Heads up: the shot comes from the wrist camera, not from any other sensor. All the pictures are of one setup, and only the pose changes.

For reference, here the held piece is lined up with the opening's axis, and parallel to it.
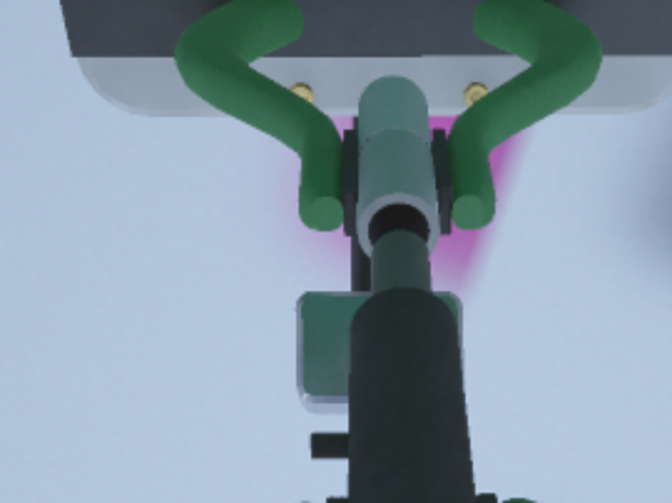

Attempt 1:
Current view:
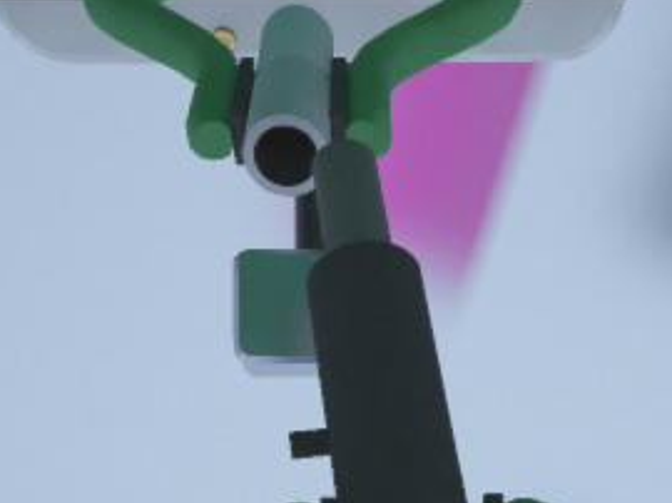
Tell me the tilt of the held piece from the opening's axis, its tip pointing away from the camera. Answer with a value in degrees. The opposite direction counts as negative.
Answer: -17

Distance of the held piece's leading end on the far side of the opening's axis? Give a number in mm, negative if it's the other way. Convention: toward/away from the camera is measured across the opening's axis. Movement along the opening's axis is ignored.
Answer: -6.0

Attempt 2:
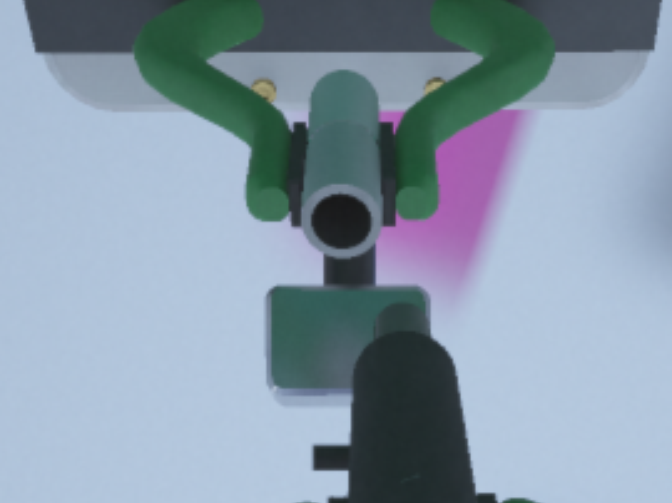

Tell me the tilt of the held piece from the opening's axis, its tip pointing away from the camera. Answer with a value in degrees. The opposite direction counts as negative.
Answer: 13

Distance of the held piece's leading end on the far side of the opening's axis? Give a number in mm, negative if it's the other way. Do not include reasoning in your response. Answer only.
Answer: 9.6

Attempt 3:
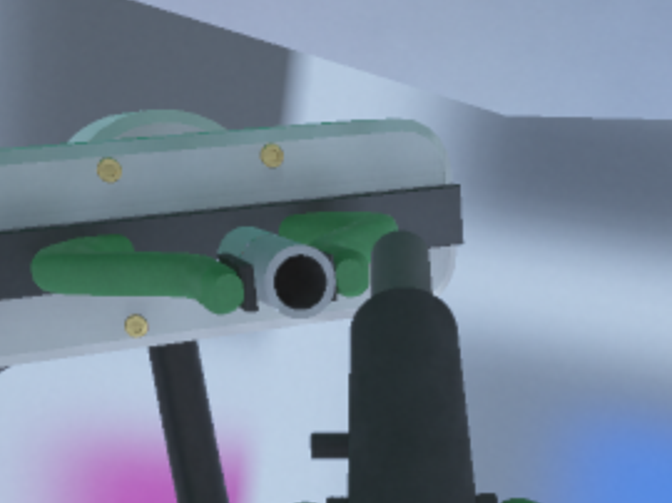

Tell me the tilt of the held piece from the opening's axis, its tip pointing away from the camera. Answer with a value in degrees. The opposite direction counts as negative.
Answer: 7

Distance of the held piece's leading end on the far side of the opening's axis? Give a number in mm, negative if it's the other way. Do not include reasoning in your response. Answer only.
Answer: 3.4

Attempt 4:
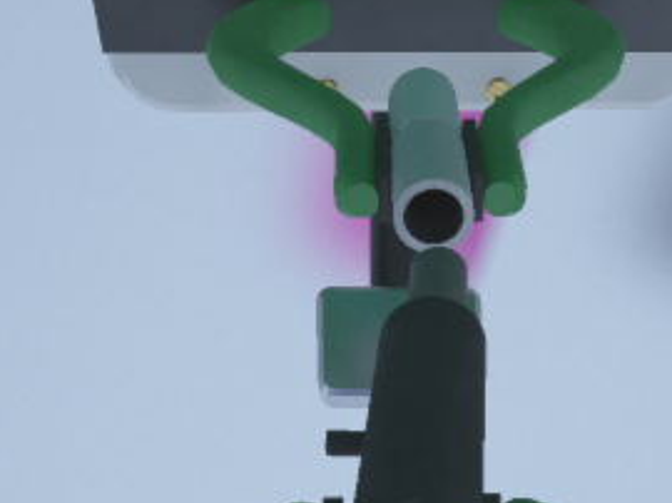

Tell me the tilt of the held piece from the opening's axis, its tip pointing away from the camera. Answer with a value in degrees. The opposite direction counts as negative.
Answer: 3

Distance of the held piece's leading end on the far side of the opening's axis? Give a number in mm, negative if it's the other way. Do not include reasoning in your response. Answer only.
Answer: 2.2

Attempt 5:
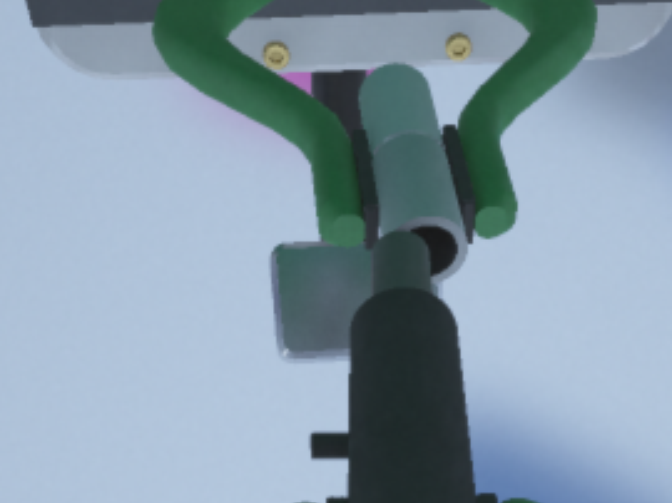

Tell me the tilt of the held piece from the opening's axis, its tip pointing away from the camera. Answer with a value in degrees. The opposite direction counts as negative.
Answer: 8

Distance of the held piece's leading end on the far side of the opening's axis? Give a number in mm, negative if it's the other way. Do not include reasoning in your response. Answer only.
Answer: -1.6

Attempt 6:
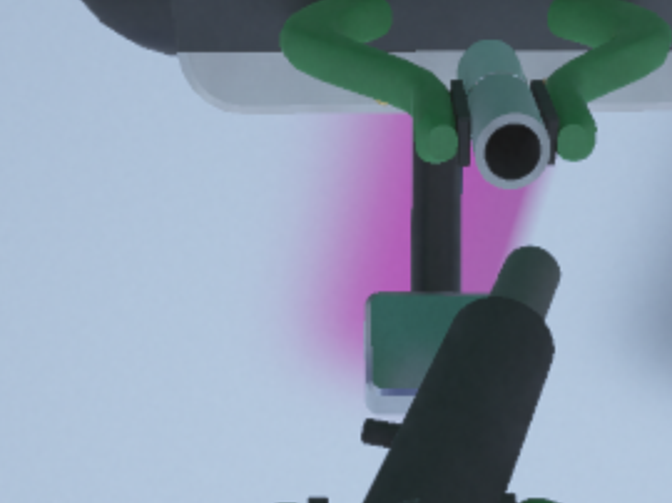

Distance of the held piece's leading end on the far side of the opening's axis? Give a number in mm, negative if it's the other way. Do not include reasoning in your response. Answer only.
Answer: 5.4

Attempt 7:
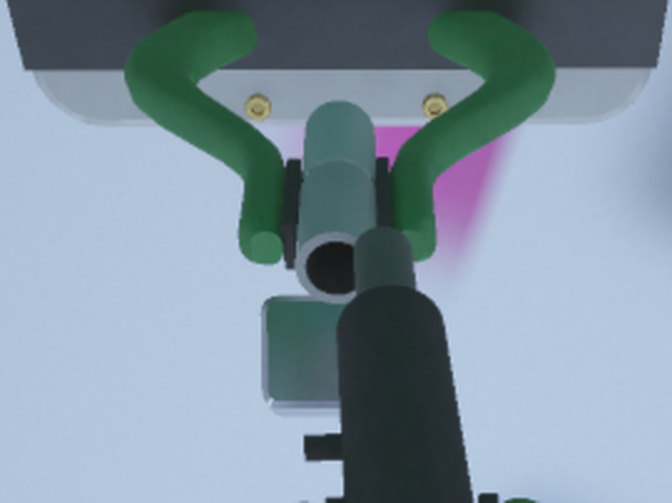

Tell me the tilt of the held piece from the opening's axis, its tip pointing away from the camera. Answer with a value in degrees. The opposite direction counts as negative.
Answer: 1

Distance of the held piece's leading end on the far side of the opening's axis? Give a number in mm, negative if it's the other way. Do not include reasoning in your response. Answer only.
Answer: -4.4
